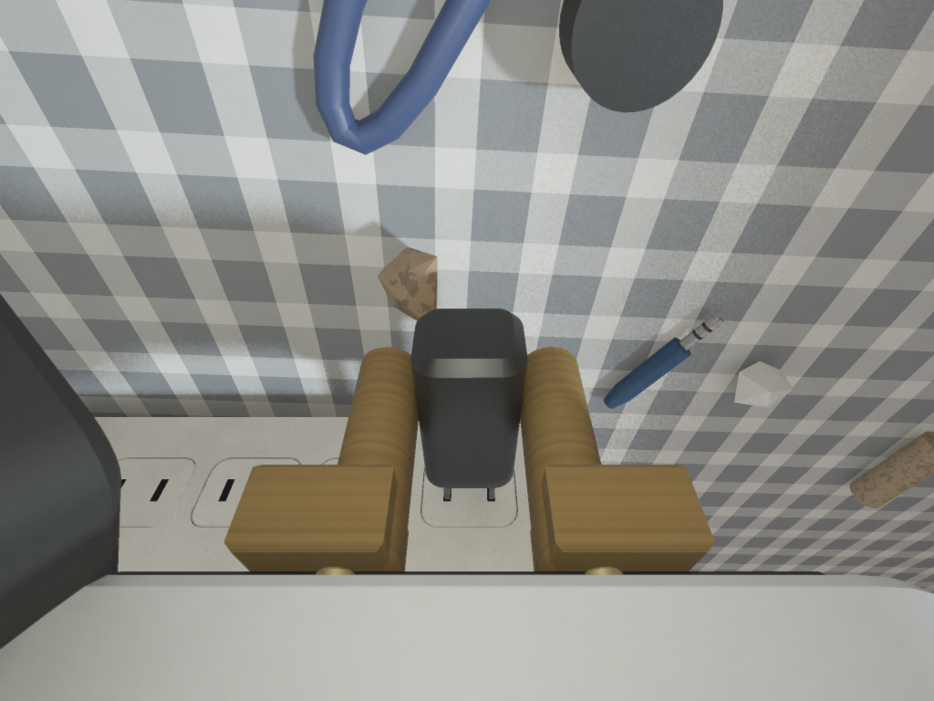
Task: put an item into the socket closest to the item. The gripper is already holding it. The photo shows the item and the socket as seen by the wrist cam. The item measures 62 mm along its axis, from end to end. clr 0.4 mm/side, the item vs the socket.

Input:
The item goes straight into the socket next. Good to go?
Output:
Yes. It's lined up and straight, so slide it straight in.
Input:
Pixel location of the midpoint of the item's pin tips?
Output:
[469, 489]
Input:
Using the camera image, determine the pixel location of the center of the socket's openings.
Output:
[469, 490]
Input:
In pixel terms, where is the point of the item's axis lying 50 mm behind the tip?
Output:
[469, 373]
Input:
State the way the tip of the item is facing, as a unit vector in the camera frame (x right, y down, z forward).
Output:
[0.00, 0.72, 0.69]
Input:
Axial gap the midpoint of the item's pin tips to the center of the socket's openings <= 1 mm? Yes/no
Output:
Yes
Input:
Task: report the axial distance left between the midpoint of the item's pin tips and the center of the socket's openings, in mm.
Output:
0 mm
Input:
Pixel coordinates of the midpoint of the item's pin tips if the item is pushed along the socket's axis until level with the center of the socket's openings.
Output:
[469, 490]
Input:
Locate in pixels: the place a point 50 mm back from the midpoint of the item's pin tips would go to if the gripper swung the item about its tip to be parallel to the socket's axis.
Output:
[469, 373]
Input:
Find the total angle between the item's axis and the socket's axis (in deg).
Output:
0°
